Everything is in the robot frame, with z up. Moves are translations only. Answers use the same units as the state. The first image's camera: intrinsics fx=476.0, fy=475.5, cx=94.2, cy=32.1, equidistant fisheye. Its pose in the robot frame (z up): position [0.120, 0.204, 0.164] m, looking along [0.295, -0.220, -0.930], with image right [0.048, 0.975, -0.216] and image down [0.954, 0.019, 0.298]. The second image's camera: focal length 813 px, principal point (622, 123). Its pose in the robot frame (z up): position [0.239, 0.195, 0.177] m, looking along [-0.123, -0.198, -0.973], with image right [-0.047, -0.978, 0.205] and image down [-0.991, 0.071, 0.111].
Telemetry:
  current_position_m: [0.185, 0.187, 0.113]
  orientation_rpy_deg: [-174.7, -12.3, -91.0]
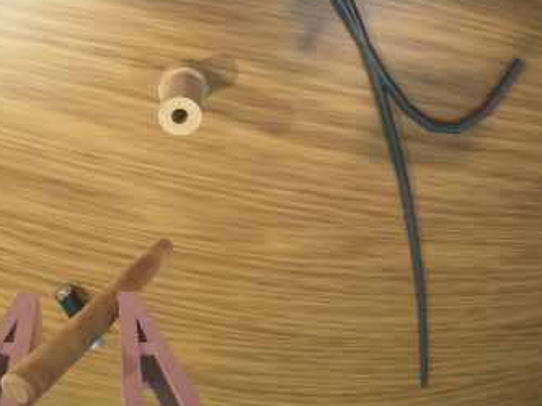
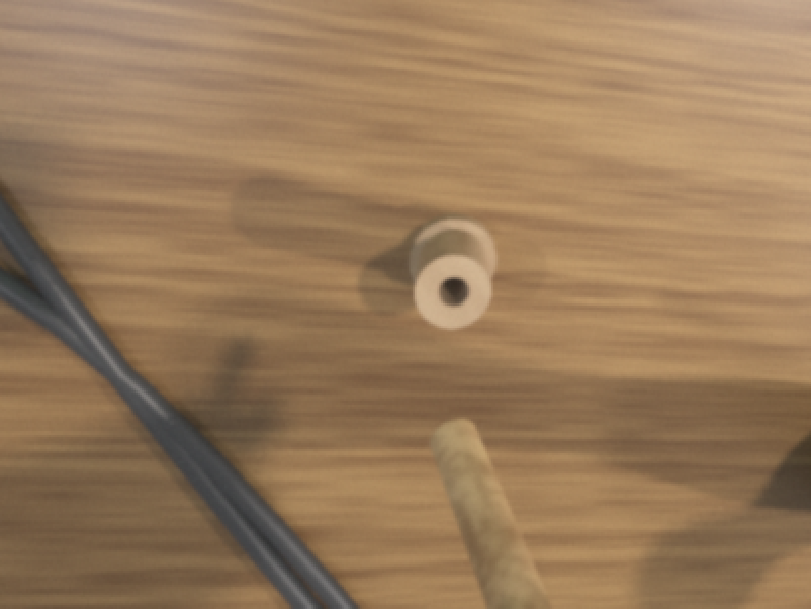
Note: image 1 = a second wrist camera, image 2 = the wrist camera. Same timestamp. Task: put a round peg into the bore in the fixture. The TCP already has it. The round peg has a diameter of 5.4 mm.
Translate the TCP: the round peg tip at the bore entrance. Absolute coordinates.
[0.183, 0.187, 0.054]
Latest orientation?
[-174.7, -12.3, -91.0]
